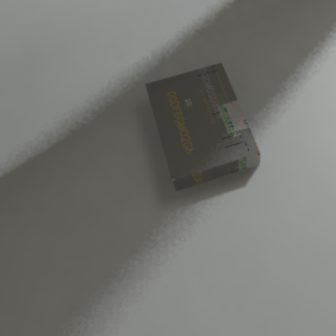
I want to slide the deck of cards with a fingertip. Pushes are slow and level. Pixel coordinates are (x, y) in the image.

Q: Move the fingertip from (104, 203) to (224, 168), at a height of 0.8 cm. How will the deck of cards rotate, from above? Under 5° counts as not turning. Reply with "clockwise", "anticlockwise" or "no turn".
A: anticlockwise
